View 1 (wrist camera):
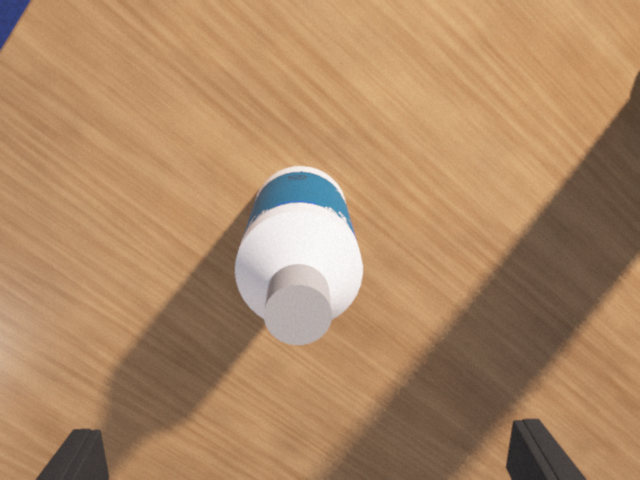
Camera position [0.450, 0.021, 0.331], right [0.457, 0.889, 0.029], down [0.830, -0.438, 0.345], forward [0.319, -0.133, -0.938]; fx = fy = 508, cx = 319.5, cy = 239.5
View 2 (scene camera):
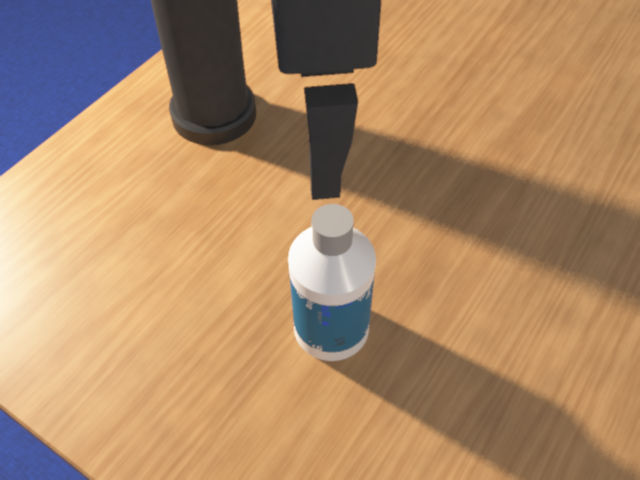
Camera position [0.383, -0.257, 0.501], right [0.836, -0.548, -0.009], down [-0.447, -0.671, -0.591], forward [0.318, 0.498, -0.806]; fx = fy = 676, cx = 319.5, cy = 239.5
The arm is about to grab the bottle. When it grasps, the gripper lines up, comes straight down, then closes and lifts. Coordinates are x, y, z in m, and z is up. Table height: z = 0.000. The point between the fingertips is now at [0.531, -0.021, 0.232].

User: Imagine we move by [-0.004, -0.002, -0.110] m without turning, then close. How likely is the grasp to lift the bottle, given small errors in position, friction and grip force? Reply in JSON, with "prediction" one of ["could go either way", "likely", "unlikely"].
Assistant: {"prediction": "could go either way"}

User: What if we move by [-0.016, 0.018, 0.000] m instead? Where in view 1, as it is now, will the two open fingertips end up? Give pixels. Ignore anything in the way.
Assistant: [131, 373] and [558, 364]

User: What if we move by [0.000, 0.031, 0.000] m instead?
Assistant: [214, 403] and [627, 394]
